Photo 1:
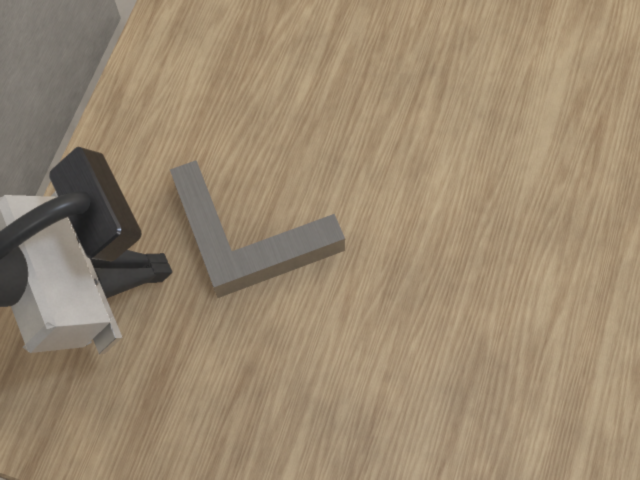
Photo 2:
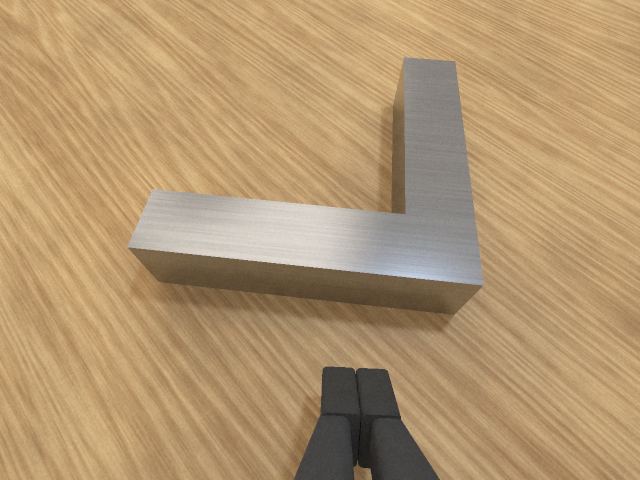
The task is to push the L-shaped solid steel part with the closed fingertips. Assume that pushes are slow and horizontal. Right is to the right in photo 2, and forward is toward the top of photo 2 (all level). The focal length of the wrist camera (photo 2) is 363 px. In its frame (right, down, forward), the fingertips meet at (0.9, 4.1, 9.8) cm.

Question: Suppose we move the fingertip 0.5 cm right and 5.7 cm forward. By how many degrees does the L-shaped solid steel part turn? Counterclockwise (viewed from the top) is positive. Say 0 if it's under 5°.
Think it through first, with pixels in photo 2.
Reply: The push goes from (353, 391) to (361, 216).
In photo 2, it goes mostly up.
The center of mass is at (364, 203).
The push's line passes through the center of mass.
Pushing up, through the center of mass, slides it with almost no turn.
Answer: 0

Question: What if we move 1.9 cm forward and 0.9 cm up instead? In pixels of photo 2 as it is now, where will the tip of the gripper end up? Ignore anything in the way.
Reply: (354, 313)

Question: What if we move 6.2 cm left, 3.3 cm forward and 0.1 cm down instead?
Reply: (153, 280)

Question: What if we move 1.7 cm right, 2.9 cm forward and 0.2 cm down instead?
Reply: (402, 294)
